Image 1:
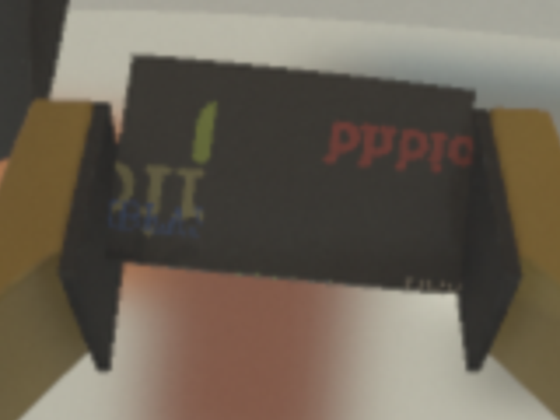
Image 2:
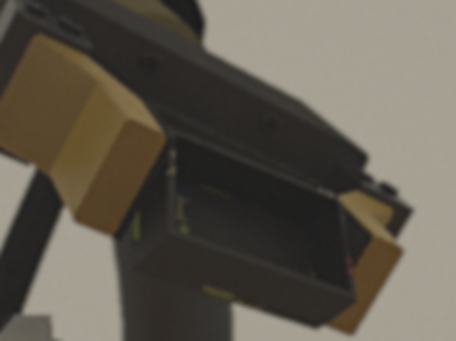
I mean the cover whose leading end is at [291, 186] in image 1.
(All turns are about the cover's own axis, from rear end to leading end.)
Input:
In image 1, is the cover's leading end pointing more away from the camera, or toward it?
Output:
away
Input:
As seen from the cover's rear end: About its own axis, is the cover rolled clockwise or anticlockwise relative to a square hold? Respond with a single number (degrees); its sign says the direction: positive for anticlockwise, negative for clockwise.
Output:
-5
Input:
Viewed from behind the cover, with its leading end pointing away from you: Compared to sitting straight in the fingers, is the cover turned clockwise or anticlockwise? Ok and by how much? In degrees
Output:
5 degrees clockwise
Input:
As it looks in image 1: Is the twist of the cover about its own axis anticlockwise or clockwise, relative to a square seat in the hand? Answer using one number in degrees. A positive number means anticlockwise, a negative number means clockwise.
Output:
-5
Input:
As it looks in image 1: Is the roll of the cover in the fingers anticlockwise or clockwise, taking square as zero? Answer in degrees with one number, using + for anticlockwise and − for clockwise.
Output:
-5
